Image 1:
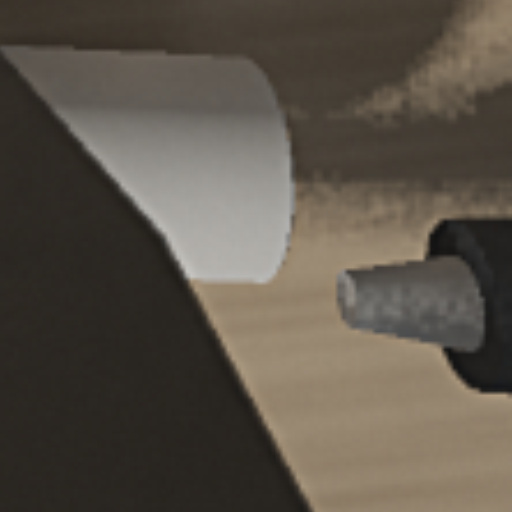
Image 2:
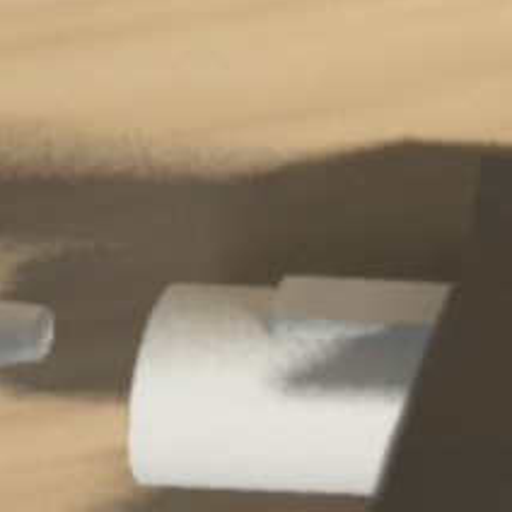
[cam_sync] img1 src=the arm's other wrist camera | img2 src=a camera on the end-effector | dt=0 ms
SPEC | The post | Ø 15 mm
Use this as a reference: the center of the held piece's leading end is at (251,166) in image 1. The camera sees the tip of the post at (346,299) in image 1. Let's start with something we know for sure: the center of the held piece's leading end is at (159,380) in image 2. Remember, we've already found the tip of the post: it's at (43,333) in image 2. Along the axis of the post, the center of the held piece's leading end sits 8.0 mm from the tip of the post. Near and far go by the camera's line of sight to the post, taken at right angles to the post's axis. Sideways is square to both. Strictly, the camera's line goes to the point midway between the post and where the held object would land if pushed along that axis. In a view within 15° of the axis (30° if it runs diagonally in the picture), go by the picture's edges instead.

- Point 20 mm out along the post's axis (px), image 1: (116,292)
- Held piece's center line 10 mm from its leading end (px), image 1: (139,161)
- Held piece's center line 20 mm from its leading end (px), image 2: (363,389)
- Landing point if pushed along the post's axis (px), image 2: (75,381)
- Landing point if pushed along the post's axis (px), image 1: (342,169)

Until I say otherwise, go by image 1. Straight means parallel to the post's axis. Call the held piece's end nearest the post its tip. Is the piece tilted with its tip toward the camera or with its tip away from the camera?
It's tilted 3.1° with its tip away from the camera.

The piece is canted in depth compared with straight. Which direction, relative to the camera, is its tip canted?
Away from the camera
